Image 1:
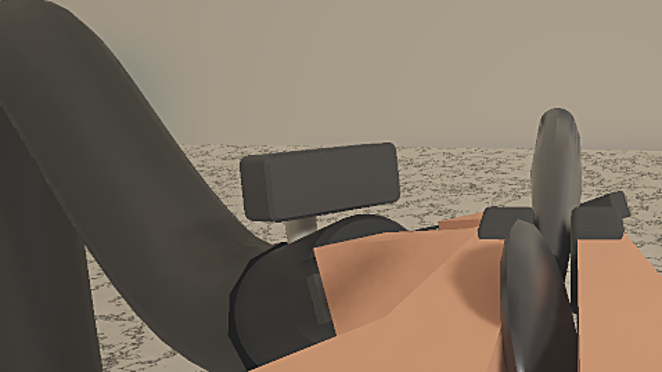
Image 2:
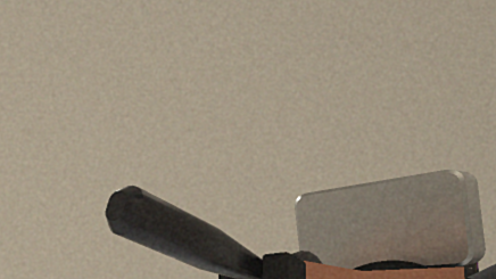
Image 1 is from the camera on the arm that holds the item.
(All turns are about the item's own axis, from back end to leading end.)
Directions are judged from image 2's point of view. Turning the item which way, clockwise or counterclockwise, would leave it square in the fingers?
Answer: counterclockwise
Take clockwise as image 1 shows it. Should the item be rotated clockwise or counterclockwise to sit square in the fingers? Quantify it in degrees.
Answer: clockwise, 17°
